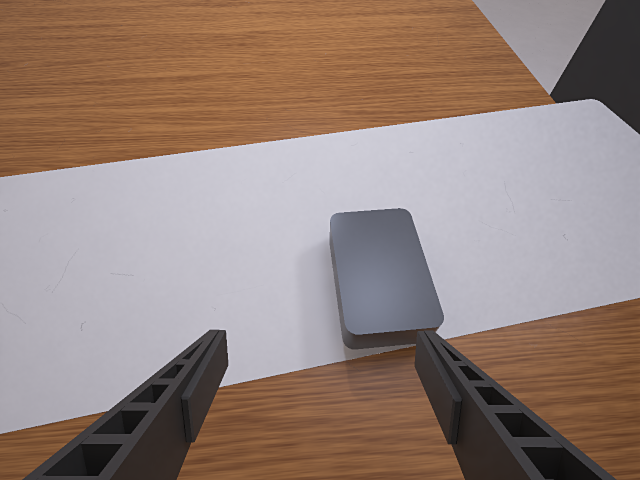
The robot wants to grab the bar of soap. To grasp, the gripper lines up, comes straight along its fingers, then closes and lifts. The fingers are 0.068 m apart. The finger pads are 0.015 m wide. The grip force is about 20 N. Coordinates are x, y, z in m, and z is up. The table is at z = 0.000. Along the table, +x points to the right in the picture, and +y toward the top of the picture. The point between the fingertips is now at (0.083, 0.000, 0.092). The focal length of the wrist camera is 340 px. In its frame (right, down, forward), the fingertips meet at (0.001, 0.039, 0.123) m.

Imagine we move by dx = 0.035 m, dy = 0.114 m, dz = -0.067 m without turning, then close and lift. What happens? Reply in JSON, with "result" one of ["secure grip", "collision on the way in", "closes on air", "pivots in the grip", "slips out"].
{"result": "secure grip"}

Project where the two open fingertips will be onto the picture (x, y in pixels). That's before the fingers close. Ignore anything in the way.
(322, 219) and (417, 219)

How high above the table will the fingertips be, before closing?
0.025 m

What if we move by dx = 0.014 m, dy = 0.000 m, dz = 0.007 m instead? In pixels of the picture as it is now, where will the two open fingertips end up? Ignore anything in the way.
(263, 341) and (460, 342)

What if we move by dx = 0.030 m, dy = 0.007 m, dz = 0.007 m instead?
(310, 322) and (500, 323)

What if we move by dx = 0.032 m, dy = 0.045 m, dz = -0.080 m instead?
(318, 317) and (426, 318)

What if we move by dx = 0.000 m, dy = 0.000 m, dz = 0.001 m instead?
(227, 346) and (416, 347)
